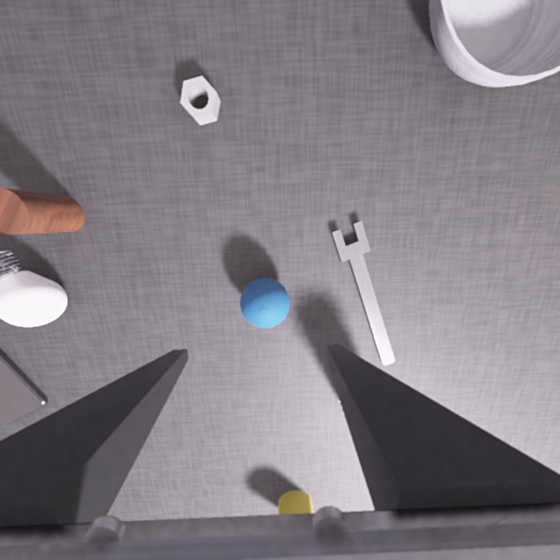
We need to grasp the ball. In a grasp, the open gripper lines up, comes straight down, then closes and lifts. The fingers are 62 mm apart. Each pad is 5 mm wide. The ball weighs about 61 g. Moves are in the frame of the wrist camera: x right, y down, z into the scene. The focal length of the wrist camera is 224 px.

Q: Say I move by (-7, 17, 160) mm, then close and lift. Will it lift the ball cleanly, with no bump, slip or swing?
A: No

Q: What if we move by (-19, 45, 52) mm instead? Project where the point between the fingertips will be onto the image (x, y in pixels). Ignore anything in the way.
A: (237, 393)
